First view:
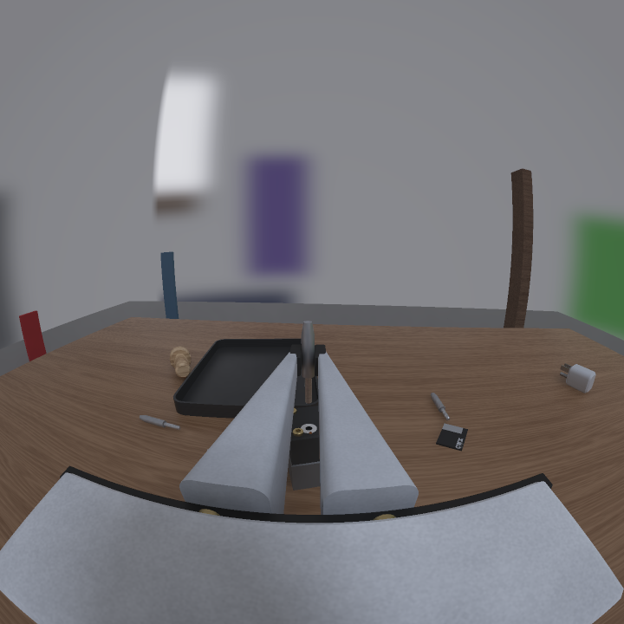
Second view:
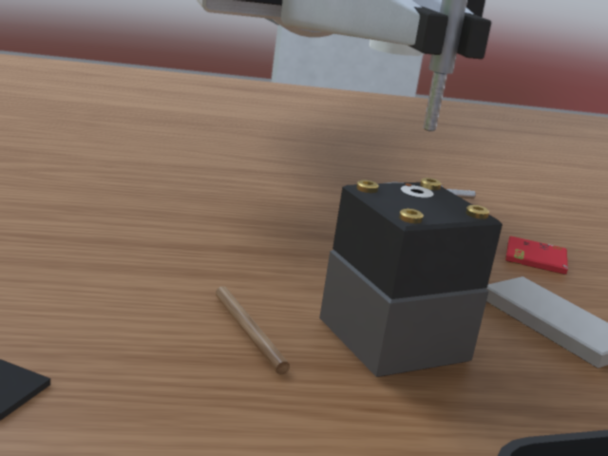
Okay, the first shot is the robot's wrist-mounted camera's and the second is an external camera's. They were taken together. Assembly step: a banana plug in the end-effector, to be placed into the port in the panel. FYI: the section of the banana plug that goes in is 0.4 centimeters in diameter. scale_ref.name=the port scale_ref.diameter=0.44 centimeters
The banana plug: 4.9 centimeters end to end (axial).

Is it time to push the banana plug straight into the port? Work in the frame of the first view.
Yes. It's lined up and straight, so slide it straight in.
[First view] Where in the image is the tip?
(308, 402)
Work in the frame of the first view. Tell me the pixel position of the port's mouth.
(308, 428)
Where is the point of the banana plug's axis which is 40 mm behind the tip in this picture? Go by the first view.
(307, 338)
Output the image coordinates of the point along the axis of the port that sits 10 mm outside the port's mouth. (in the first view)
(308, 415)
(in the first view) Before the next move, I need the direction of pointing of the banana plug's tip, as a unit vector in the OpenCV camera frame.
[0.00, 0.97, 0.24]
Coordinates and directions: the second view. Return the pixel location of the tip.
(429, 130)
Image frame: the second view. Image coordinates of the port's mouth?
(417, 191)
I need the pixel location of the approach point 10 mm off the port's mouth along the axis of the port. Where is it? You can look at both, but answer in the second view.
(423, 160)
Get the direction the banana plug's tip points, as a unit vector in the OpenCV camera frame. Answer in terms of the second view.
[-0.13, 0.92, 0.37]
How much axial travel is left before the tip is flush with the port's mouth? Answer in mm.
19.6 mm
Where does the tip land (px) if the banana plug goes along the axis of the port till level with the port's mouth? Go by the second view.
(417, 191)
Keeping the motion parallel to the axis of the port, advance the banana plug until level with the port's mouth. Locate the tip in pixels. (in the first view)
(308, 428)
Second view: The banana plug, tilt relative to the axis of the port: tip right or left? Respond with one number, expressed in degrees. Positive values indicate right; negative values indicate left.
0
